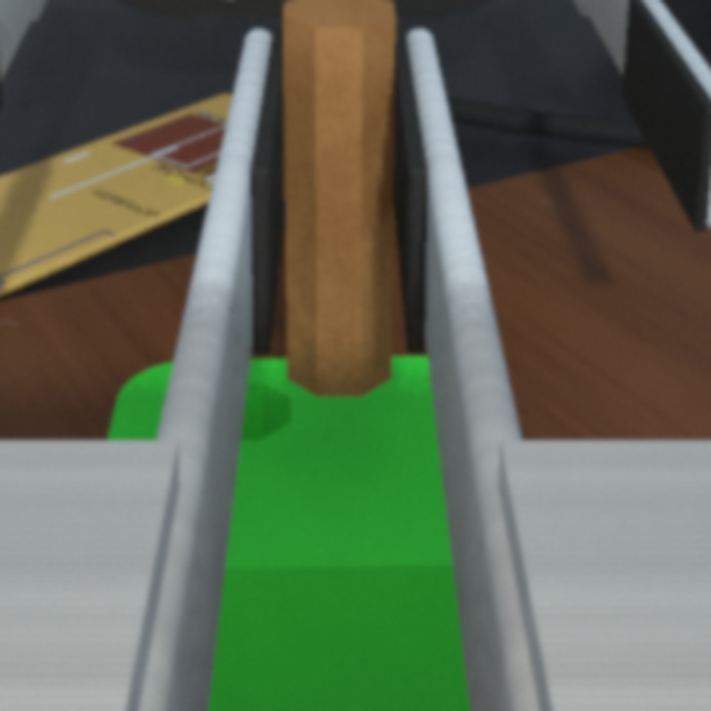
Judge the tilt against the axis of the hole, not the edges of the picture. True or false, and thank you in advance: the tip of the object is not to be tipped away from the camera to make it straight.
True
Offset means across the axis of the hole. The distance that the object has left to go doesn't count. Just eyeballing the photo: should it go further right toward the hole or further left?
It should go further left.
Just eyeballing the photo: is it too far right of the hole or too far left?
It's too far right.
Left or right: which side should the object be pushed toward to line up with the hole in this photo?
left
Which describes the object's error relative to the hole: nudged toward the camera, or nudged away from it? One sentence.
It's nudged toward the camera.
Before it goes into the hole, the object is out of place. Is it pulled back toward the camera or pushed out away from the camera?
Pulled back
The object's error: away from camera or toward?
Toward the camera.
